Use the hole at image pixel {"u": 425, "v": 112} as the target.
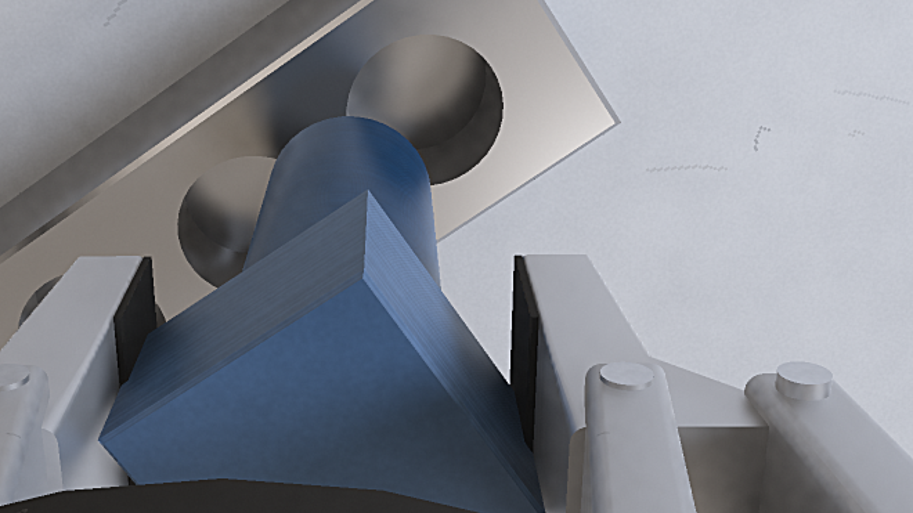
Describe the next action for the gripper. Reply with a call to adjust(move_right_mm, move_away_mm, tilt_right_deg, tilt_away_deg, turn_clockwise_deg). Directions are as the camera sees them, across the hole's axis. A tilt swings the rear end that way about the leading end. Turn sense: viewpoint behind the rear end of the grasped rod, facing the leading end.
adjust(15.4, -5.3, 4, 5, 0)
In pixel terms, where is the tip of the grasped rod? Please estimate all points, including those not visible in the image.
[349, 195]
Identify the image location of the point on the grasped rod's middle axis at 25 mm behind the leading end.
[344, 249]
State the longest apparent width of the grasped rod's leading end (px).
162
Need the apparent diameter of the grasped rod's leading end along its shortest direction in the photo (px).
154
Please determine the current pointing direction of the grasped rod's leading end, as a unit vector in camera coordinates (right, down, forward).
[0.01, -0.37, 0.93]
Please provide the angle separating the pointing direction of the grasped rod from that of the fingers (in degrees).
0
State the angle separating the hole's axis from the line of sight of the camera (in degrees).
19
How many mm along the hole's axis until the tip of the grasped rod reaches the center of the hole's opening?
14.6 mm
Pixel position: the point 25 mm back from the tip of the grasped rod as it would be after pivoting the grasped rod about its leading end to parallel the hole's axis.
[360, 259]
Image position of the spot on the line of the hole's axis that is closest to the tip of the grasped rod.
[435, 140]
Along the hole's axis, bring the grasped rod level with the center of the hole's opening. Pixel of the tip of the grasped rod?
[344, 164]
